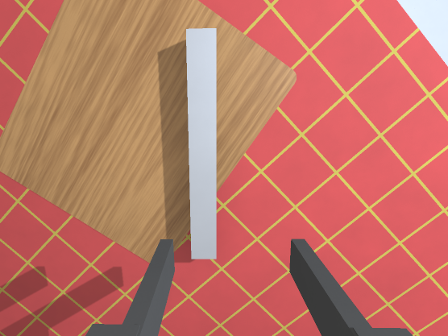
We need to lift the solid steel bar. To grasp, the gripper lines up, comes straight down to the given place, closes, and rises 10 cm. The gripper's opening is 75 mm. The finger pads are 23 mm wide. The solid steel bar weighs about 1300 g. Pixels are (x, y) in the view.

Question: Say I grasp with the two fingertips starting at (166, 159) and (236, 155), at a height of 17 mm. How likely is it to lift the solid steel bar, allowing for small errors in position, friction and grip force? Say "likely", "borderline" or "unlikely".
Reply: likely
